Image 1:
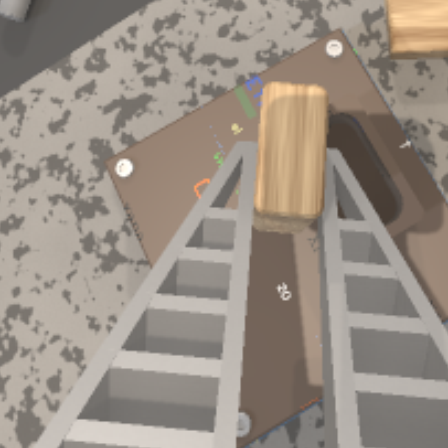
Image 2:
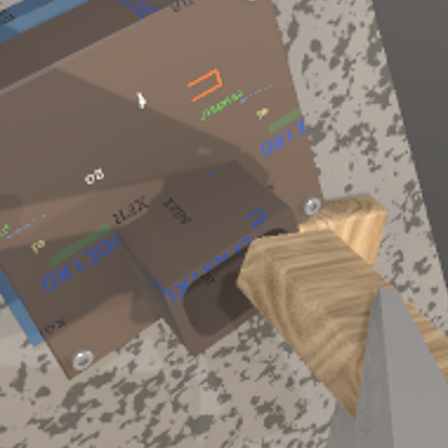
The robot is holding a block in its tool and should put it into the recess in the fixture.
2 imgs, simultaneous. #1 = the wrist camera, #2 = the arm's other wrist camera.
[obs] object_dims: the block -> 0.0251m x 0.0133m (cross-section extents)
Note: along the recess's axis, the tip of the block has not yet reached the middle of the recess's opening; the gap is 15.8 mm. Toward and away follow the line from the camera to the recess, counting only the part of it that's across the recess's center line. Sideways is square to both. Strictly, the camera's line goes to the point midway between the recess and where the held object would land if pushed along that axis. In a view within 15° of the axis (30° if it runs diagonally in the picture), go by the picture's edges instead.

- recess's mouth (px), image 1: (348, 175)
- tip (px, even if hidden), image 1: (281, 179)
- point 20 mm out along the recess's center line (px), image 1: (350, 169)
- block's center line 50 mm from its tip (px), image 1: (291, 149)
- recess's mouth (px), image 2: (242, 282)
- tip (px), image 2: (284, 255)
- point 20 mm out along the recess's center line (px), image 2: (286, 328)
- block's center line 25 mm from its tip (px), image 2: (353, 325)
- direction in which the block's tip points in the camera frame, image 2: [-0.61, -0.45, 0.66]
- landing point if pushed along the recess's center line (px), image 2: (248, 221)
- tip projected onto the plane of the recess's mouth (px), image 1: (284, 183)

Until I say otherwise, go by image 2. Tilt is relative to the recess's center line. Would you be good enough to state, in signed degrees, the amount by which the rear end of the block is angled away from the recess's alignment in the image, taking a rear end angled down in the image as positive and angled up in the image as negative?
+2°

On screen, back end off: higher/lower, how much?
Lower, 2°

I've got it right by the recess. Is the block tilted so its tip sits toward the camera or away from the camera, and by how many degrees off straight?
Tip toward the camera, 6°

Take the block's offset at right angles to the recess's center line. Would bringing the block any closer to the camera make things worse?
Yes

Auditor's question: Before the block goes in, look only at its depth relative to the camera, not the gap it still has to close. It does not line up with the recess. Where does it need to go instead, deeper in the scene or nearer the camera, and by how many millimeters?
Deeper in the scene, 13.5 mm

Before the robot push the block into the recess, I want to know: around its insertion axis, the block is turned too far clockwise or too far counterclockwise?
Too far clockwise

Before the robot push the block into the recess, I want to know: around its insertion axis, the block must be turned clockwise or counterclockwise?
Counterclockwise

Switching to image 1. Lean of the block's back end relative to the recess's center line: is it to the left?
no

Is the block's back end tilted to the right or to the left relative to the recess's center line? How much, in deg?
right, 5°

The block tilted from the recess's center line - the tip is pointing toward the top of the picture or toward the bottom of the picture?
down

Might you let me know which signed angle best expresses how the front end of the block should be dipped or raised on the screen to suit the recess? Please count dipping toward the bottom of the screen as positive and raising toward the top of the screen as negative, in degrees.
-3°
